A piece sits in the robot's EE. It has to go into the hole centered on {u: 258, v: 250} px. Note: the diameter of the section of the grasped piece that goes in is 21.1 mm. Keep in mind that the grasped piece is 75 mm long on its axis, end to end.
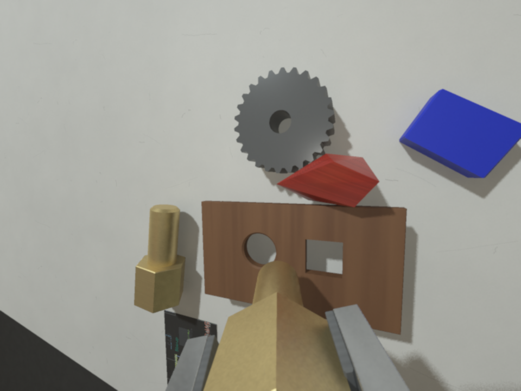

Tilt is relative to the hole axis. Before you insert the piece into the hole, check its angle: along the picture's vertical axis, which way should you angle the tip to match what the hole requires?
Down
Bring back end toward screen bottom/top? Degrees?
Toward screen top, 1.5°
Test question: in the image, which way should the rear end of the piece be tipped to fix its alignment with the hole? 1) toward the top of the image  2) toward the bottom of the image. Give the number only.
1
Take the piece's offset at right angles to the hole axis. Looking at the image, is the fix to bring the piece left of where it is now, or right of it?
The fix is to bring it left.
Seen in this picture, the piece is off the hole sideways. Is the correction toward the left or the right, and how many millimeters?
Toward the left, 16.6 mm
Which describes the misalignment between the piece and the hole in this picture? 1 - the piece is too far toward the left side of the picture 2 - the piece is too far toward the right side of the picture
2
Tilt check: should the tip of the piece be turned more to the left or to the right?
right
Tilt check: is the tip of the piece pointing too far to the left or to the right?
left
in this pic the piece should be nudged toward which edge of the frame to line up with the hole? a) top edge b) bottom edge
a
